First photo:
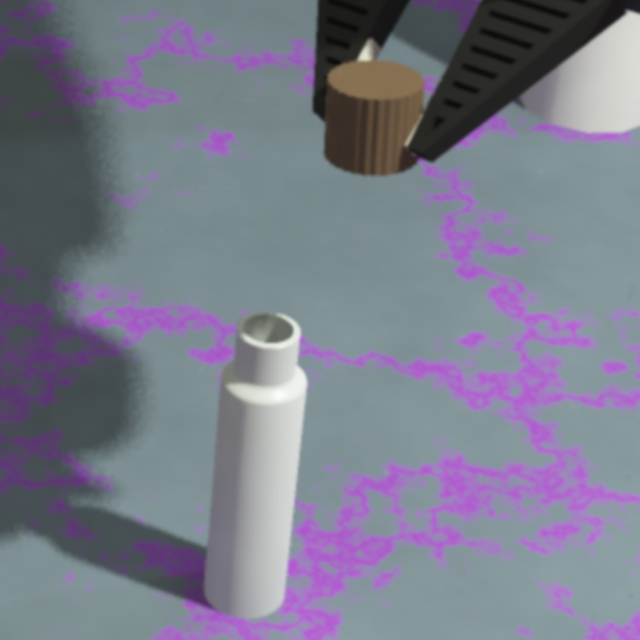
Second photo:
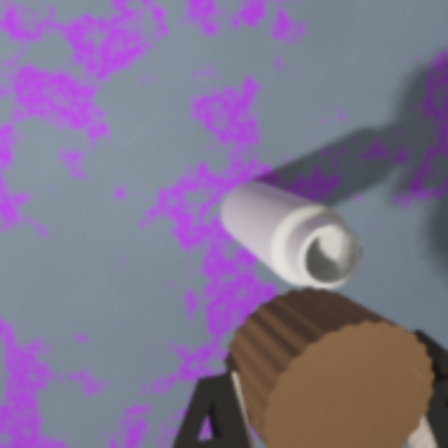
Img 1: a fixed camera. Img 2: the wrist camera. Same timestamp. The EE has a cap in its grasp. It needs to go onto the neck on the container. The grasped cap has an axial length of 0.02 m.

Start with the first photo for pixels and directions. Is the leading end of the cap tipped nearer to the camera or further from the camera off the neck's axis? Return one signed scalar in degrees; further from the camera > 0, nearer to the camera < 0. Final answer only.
-3
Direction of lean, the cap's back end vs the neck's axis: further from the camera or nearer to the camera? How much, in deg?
3° further
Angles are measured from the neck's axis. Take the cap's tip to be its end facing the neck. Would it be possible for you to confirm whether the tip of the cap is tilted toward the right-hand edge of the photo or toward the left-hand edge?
It is tilted toward the right-hand edge.
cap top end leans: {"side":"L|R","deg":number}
{"side":"L","deg":3}
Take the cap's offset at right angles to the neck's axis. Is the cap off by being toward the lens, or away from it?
Toward the lens, 18 mm.
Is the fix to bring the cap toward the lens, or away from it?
Away from the lens, 18 mm.
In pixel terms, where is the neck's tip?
(268, 328)
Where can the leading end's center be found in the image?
(371, 154)
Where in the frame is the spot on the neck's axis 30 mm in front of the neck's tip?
(276, 236)
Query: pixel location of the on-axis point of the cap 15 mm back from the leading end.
(374, 99)
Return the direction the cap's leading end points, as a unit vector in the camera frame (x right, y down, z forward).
[0.00, 0.88, 0.48]
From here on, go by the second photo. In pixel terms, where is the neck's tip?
(331, 257)
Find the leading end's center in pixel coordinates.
(298, 357)
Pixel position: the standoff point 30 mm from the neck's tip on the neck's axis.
(375, 281)
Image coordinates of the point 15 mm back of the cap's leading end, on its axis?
(336, 390)
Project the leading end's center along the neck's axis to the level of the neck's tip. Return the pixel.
(222, 268)
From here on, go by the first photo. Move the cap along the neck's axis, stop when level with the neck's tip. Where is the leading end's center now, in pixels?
(345, 375)
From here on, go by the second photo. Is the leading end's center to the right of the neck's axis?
No
